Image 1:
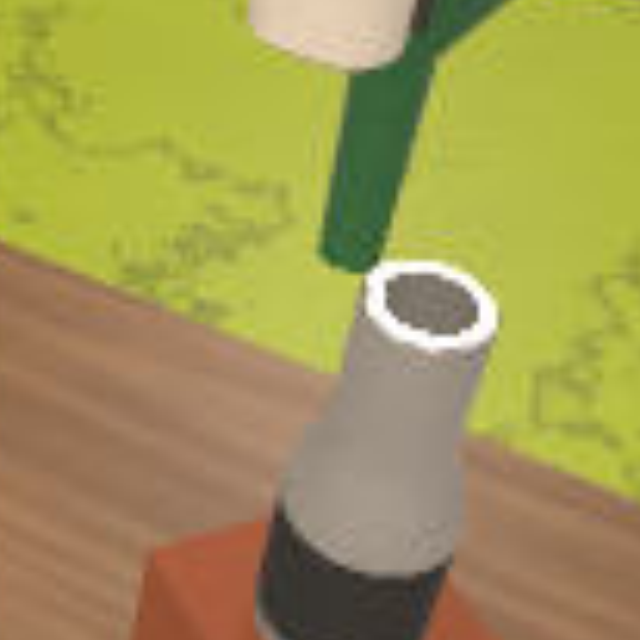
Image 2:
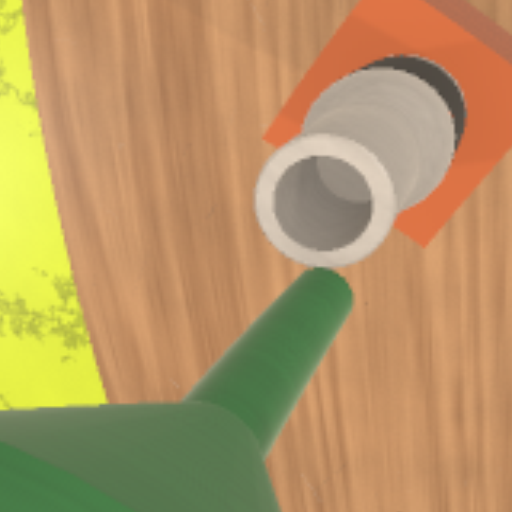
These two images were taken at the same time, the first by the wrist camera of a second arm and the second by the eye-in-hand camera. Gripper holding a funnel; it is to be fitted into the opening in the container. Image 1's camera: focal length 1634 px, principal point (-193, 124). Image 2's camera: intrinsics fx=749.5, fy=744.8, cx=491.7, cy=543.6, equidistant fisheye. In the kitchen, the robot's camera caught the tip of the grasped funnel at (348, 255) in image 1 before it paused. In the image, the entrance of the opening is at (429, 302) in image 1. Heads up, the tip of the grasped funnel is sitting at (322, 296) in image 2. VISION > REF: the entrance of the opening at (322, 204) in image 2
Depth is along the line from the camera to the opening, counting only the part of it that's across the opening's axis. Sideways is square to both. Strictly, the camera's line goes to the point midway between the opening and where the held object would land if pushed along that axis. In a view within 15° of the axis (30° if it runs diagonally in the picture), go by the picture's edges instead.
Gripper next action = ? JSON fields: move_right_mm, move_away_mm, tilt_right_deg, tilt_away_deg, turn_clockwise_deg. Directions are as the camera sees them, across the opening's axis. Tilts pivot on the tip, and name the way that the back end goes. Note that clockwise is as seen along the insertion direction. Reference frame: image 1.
{"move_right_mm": 10.6, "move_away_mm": -1.9, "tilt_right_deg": 1, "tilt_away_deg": -7, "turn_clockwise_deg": 0}
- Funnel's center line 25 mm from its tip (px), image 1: (389, 80)
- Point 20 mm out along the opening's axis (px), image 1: (467, 175)
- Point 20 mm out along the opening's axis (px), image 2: (270, 267)
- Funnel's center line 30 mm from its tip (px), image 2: (209, 449)
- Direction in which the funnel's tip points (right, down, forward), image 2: [0.15, -0.69, 0.71]
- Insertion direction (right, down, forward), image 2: [0.04, -0.67, 0.74]
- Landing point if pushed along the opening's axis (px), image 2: (327, 288)
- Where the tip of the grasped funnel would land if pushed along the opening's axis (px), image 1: (345, 269)
